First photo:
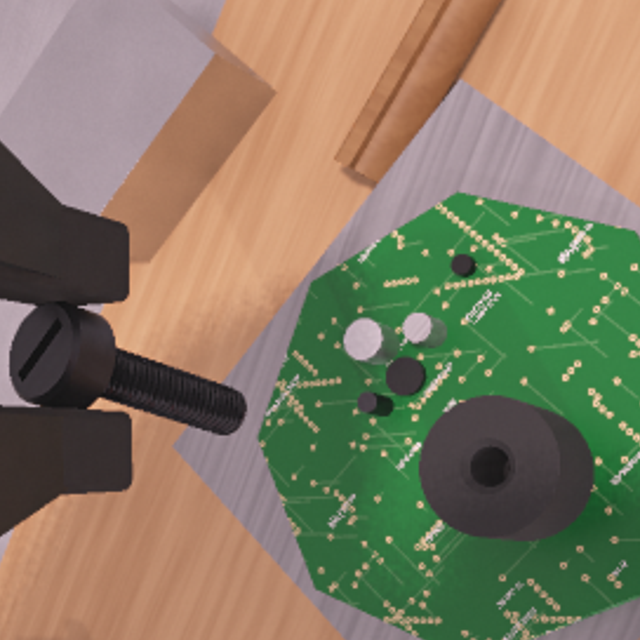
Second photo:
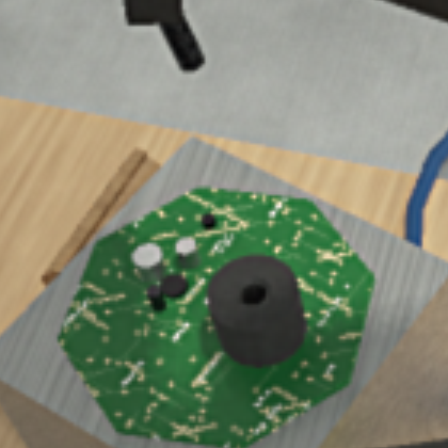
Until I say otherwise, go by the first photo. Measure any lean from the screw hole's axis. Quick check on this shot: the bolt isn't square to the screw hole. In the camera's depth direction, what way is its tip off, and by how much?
Toward the camera, 10.6°
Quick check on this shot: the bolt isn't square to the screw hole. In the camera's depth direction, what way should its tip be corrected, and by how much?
Away from the camera, 10.6°
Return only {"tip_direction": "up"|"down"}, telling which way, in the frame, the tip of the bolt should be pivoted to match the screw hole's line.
{"tip_direction": "up"}
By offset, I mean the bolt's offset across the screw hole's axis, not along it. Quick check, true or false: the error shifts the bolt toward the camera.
True
